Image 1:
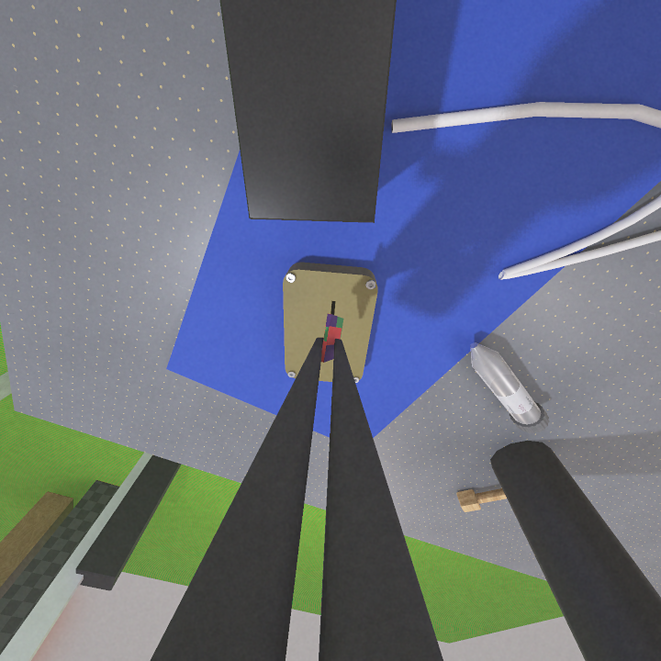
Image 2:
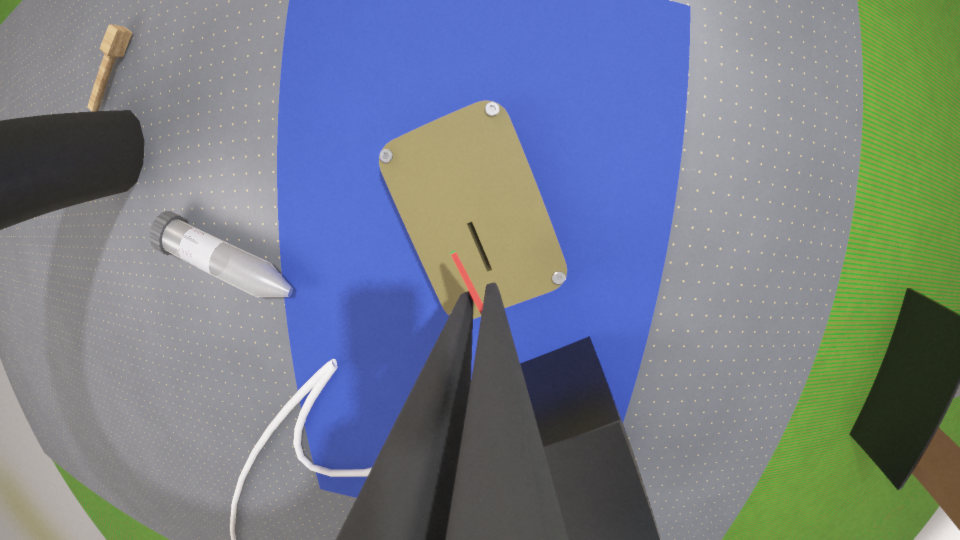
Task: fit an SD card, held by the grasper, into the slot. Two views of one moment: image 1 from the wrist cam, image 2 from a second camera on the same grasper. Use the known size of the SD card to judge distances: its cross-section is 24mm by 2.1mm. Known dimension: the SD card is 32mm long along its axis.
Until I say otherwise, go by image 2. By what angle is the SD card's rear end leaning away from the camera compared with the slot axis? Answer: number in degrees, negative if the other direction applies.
+15

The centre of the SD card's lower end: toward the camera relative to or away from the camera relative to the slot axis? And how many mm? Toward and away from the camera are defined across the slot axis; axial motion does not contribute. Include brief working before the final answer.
Image 2: leading end at (462, 271), slot at (479, 247)
Image 1: leading end at (339, 337), slot at (332, 316)
Let g be the gap along the axis, d the offset away from image 2's camera, and s the offset to the right in image 2
s ≈ -3.2 mm
In image 2 it looks 11.0 mm out along the axis: 0.26 g + 0.97 d + 0.03 s = 11.0
In image 1 it looks 12.3 mm out along the axis: 0.48 g - 0.65 d - 0.59 s = 12.3
Solving: g = 27.3 mm, d = 4.1 mm
=> 4.1 mm away

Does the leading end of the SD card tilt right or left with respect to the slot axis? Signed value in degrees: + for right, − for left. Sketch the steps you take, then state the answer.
Leading end at (462, 271)
20 mm back along its center line: (480, 305)
If it were straight, that would be at (455, 288)
The difference has a component of 29.5 px right
At about 2.84 px/mm, that's 29.5 / 2.84 = 10.4 mm
Its rear end leans asin(10.4 / 20) = 31° that way, so its leading end points left
=> -31
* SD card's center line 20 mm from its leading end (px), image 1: (331, 337)
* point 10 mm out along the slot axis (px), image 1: (331, 324)
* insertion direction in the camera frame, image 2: [0.07, -0.31, 0.95]
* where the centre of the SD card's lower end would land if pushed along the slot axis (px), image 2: (470, 253)
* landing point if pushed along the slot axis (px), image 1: (339, 316)
